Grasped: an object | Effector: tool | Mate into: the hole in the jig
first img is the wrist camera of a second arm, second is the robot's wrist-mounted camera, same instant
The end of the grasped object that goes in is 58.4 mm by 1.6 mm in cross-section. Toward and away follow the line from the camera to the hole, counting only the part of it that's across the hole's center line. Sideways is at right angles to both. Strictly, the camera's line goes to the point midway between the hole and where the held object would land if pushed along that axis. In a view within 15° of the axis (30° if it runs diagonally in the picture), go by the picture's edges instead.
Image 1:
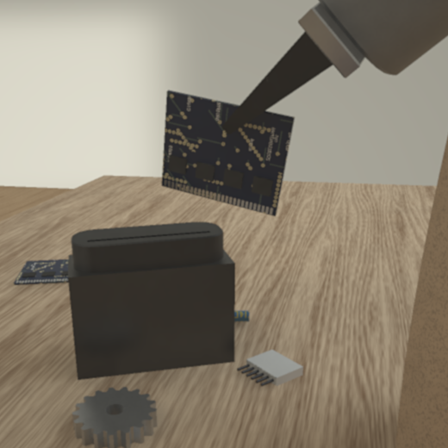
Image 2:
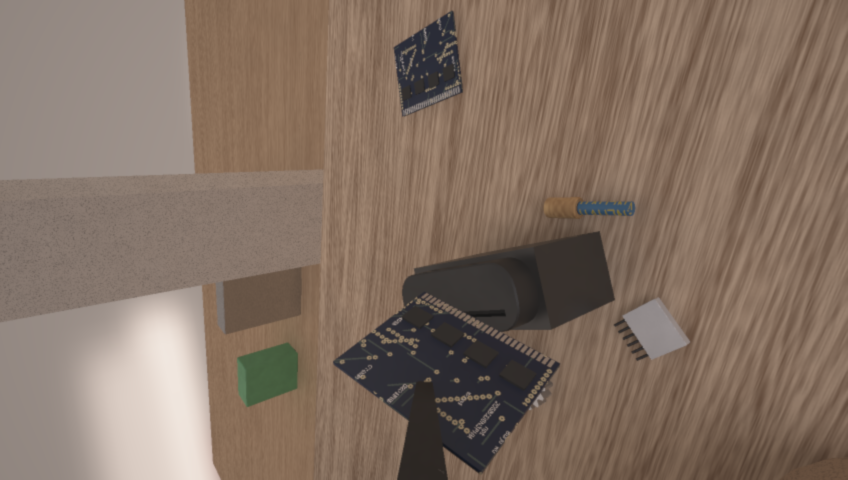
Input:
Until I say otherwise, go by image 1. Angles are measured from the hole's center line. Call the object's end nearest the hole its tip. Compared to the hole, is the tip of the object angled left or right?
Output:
Left.
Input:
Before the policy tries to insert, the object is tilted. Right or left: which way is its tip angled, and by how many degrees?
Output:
Left, 5.4 degrees
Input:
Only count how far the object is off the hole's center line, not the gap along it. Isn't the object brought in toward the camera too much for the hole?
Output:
No
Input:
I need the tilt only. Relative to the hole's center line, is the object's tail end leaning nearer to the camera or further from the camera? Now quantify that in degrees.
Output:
16.3° nearer
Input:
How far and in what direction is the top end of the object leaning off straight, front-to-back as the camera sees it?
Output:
16.3° toward the camera
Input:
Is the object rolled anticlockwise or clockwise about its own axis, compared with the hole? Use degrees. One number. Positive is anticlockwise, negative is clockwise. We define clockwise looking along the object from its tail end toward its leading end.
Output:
-33.1
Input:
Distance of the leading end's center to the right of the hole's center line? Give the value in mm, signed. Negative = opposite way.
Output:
+32.9
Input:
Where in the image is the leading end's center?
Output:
(217, 200)
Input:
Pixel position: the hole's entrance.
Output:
(149, 236)
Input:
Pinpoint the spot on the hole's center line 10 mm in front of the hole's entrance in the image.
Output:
(148, 216)
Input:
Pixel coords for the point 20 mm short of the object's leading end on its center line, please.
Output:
(221, 162)
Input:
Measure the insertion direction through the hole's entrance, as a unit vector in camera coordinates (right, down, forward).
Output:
[0.03, 0.95, 0.31]
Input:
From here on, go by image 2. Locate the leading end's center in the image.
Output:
(485, 325)
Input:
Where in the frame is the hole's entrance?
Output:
(454, 314)
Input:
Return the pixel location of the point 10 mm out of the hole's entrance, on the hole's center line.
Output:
(438, 320)
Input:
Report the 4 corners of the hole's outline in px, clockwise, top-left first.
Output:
(413, 313), (504, 309), (506, 316), (415, 319)
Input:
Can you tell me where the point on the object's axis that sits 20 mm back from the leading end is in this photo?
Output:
(453, 356)
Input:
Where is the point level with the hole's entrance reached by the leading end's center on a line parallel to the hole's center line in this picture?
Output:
(512, 314)
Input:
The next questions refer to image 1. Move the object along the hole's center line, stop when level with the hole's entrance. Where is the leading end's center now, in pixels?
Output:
(217, 231)
